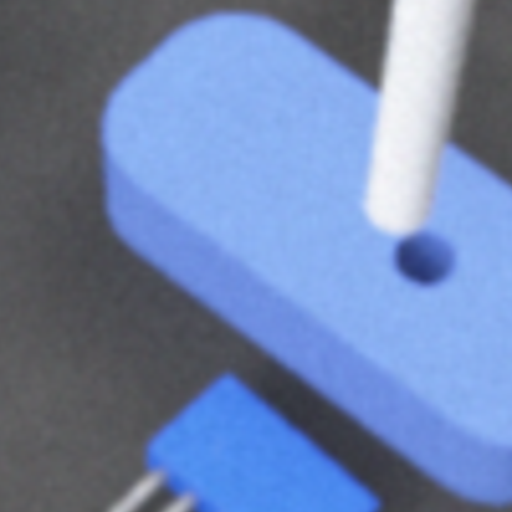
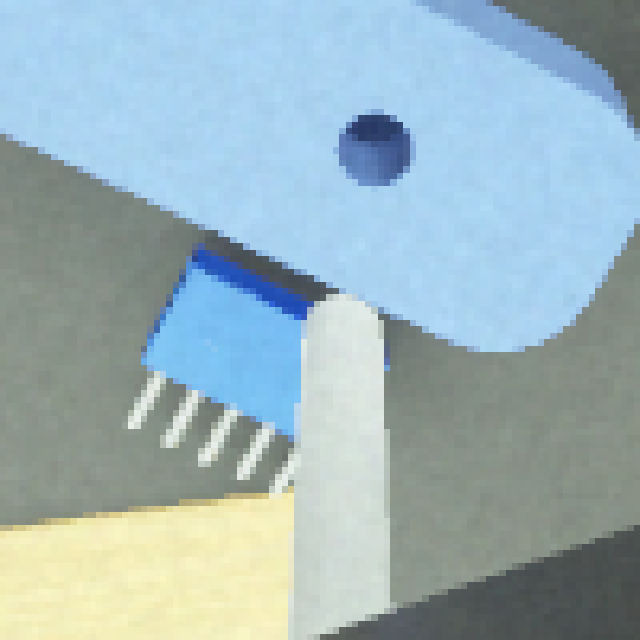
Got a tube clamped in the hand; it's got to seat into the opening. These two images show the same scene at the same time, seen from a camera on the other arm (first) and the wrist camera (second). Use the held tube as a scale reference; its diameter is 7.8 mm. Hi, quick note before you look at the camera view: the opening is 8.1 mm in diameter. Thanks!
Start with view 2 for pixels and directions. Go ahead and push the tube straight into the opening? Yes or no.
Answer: No. Shift the tube 3.6 mm right and 9.3 mm closer to the camera. Then slide it straight in.

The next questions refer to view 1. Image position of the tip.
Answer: [400, 204]

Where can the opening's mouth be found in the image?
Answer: [424, 258]

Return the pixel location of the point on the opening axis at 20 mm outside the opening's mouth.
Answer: [442, 168]

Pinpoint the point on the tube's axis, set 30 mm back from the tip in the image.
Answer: [427, 45]

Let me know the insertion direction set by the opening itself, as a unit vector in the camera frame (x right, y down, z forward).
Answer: [0.00, 0.41, 0.91]

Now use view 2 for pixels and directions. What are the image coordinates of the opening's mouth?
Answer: [375, 150]

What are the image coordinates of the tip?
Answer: [342, 332]

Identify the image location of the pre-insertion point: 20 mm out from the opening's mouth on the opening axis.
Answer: [378, 223]

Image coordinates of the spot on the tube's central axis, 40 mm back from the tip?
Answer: [340, 554]

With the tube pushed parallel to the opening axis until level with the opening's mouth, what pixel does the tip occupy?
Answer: [343, 234]

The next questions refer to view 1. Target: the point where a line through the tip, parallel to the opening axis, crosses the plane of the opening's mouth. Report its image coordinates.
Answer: [381, 313]

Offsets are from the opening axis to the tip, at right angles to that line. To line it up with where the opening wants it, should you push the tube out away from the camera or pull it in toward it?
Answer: Push out

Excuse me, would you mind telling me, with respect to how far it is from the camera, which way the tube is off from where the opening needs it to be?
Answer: Too near the camera
